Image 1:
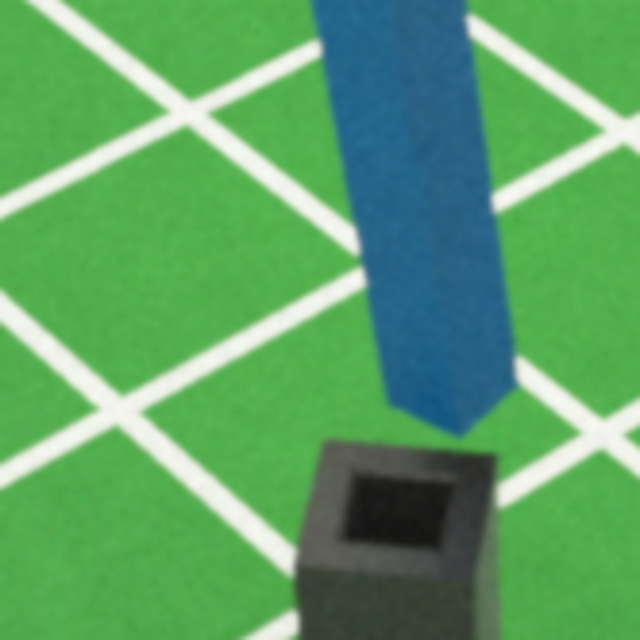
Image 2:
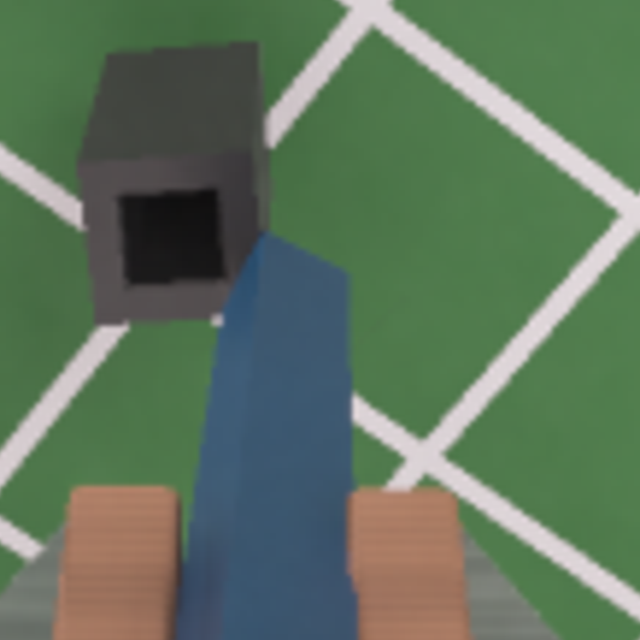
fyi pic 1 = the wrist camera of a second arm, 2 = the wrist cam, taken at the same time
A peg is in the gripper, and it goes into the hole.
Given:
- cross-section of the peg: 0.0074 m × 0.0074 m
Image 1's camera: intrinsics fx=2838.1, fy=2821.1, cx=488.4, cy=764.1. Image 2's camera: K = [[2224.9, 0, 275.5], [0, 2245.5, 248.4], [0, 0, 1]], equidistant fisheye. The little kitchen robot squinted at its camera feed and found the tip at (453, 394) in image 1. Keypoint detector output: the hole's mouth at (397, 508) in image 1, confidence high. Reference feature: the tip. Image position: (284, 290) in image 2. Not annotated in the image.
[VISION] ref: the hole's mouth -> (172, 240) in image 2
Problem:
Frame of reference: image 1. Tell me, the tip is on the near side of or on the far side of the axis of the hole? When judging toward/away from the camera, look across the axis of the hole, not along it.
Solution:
Far side
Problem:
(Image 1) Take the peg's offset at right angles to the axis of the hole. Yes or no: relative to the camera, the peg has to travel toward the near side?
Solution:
Yes
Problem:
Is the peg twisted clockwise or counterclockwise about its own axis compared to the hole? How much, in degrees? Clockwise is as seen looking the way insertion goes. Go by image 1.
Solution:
31 deg clockwise
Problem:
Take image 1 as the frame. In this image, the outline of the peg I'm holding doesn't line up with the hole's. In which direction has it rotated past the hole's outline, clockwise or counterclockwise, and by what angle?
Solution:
Clockwise, 31°.
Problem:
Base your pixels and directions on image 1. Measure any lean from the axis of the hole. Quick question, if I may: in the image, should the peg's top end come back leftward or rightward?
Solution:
It should come back 6° rightward.
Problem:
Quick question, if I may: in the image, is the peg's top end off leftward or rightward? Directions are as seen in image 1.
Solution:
It is off 6° leftward.
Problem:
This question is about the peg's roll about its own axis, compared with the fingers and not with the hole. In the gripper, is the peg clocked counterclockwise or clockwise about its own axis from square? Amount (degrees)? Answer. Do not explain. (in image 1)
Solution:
26 deg clockwise
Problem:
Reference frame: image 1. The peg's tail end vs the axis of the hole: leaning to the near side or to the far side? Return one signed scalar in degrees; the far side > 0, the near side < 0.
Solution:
1
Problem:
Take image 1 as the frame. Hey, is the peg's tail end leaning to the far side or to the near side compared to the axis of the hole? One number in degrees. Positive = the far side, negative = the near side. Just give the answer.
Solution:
1
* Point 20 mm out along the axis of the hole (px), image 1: (388, 312)
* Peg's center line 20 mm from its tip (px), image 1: (420, 191)
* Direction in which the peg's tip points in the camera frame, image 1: [0.11, 0.64, 0.76]
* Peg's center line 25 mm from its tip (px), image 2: (277, 399)
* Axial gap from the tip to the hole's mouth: 4 mm
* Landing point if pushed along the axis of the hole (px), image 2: (284, 269)
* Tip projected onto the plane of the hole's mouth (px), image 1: (454, 434)
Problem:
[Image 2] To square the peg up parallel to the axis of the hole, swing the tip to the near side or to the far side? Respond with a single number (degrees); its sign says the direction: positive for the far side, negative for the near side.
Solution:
-6
